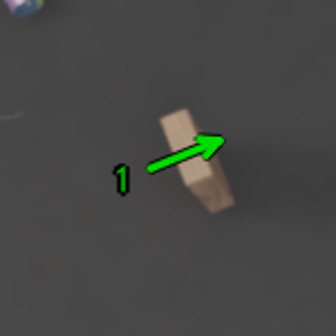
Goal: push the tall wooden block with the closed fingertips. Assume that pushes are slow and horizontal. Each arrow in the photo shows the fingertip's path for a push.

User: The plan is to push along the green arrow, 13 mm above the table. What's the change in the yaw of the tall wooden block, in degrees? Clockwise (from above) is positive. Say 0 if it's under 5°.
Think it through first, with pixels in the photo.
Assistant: The push goes from (150, 168) to (219, 140).
In the photo, it goes mostly right.
The center of mass is at (199, 163). Projected to the push's height, it's at (206, 172).
The push's line passes above the center of mass.
Pushing right, above the center of mass, turns it clockwise.
Answer: 63
